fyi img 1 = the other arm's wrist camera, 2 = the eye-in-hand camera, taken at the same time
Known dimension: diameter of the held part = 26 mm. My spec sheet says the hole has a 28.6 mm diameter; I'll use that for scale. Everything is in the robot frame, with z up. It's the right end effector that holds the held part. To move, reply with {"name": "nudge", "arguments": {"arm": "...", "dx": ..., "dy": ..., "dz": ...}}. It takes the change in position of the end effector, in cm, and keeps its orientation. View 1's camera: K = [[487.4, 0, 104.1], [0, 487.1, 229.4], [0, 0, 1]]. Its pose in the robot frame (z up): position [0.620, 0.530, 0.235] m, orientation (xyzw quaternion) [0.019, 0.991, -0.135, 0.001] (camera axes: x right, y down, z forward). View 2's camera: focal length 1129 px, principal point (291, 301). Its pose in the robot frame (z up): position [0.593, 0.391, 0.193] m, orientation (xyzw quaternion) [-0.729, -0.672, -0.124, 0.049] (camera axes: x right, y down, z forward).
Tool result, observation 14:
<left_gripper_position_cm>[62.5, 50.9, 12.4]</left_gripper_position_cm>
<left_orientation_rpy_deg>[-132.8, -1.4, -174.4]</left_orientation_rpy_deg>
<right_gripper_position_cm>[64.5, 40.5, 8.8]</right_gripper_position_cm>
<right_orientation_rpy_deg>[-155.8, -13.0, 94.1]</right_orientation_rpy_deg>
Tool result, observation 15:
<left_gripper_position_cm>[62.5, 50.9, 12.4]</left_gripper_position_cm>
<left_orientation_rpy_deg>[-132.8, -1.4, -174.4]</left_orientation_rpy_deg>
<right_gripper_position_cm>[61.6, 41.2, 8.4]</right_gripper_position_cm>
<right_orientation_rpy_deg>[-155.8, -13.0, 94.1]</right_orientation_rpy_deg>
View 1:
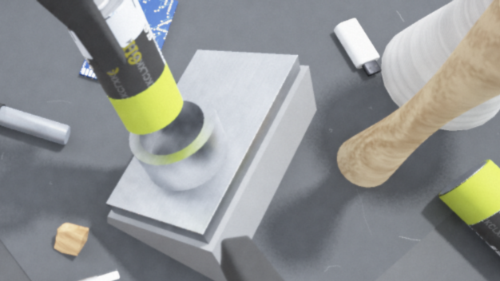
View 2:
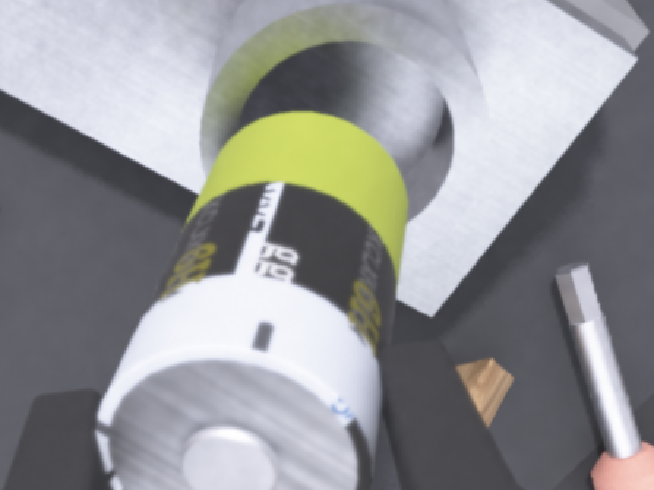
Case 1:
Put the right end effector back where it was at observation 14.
{"name": "nudge", "arguments": {"arm": "right", "dx": 2.9, "dy": -0.7, "dz": 0.4}}
